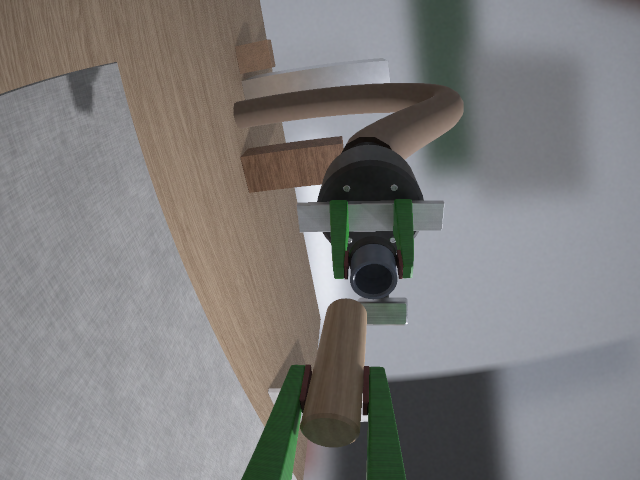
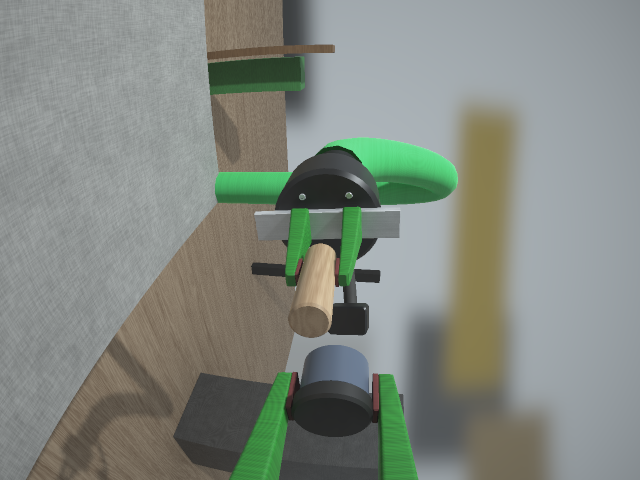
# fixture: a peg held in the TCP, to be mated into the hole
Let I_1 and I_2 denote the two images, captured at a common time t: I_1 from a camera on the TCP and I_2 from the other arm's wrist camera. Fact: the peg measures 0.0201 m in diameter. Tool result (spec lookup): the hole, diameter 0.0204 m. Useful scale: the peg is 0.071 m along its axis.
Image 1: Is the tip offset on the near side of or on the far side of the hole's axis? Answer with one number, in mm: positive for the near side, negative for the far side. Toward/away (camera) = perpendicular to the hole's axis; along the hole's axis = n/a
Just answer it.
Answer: -2

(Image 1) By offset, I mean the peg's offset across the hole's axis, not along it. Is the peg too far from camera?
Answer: Yes

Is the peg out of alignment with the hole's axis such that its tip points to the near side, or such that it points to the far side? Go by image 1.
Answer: far side

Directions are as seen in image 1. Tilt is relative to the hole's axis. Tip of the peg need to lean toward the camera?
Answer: Yes

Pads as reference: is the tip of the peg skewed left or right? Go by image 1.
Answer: right

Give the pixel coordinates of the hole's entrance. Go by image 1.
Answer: (373, 280)

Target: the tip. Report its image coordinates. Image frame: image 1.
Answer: (346, 314)

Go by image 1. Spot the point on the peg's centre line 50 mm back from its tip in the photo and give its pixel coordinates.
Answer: (336, 389)

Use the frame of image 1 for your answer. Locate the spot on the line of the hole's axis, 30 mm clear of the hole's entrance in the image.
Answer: (374, 317)

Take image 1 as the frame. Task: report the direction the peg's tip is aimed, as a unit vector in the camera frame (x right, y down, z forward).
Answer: [0.14, -0.39, 0.91]

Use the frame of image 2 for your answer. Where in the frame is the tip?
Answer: (309, 322)

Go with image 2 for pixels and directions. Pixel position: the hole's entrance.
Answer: (336, 367)

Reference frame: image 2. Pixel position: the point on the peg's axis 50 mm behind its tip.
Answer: (318, 272)

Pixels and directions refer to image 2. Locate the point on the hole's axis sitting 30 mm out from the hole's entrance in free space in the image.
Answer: (340, 318)

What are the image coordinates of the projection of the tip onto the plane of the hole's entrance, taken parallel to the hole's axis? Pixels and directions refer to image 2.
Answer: (302, 362)

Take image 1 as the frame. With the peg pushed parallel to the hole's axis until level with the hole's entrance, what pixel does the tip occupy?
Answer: (348, 283)
